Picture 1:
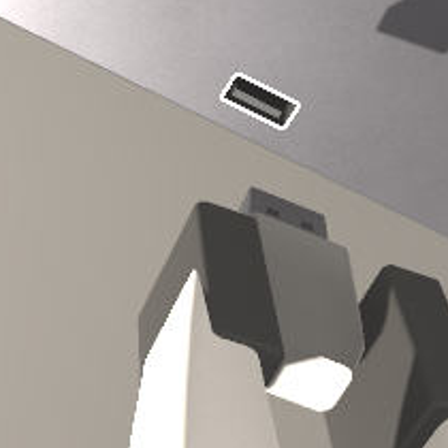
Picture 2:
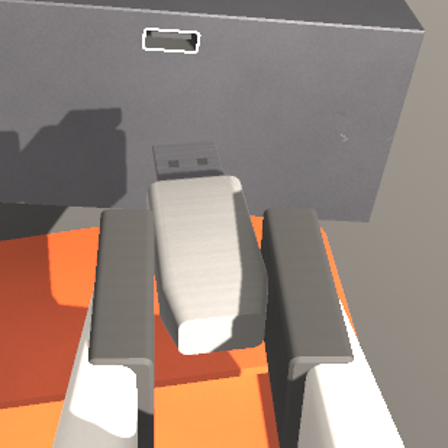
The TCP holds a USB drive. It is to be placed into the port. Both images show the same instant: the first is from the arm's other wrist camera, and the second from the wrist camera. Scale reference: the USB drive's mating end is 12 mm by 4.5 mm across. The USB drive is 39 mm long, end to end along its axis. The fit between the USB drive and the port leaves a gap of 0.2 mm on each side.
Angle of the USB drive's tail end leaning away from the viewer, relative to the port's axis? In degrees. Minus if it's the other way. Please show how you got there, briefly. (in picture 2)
Tip at [183, 151]
30 mm back along its center line: [210, 281]
If it were straight, that would be at [195, 281]
The difference has a component of 1.9 px away from the viewer
At about 4.65 px/mm, that's 1.9 / 4.65 = 0.4 mm
Its tail end leans asin(0.4 / 30) = 1° that way, so its tip points toward the viewer
Answer: 1
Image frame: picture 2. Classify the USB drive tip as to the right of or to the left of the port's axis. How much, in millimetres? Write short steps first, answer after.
Tip at [183, 151], port at [171, 40]
Gap along the axis ≈ 39.0 mm
Pushed straight in, it lands at [173, 42]
Its miss has a component of 2.7 px to the right
Scale that way ≈ 4.2 px/mm
Offset = 2.7 / 4.2 = 0.6 mm
Answer: 0.6 mm right
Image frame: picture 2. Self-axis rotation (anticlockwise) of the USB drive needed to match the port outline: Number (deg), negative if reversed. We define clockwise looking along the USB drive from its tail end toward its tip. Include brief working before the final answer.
Across its tip, its midline runs from [152, 154] to [214, 149]
Matched to the port, that would run from [152, 151] to [214, 151]
So it's rolled about 6° anticlockwise
Answer: -6
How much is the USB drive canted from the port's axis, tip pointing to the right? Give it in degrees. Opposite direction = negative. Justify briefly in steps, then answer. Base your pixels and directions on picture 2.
Tip at [183, 151]
30 mm back along its center line: [210, 281]
If it were straight, that would be at [195, 281]
The difference has a component of 15.7 px to the right
At about 6.48 px/mm, that's 15.7 / 6.48 = 2.4 mm
Its tail end leans asin(2.4 / 30) = 5° that way, so its tip points to the left
Answer: -5
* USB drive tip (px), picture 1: [281, 212]
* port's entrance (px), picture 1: [260, 101]
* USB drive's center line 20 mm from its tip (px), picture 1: [287, 286]
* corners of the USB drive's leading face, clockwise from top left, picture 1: [250, 185], [325, 215], [311, 239], [237, 209]
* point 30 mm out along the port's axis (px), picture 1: [278, 185]
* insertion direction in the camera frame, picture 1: [0.02, -0.56, 0.83]
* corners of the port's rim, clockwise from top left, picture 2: [146, 29], [198, 33], [195, 51], [144, 47]
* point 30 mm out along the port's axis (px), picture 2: [177, 120]
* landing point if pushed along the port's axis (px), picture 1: [257, 98]
